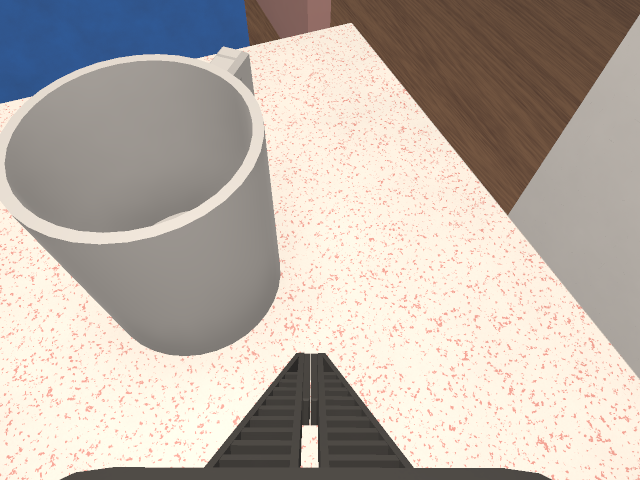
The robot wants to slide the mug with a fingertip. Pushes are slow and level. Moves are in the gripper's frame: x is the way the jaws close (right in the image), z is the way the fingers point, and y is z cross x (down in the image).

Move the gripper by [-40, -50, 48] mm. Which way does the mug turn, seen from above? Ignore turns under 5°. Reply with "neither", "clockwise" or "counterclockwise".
counterclockwise

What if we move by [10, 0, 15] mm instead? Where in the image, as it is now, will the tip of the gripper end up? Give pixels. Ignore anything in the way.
[333, 346]

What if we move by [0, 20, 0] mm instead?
[310, 413]

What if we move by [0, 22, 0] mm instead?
[310, 417]
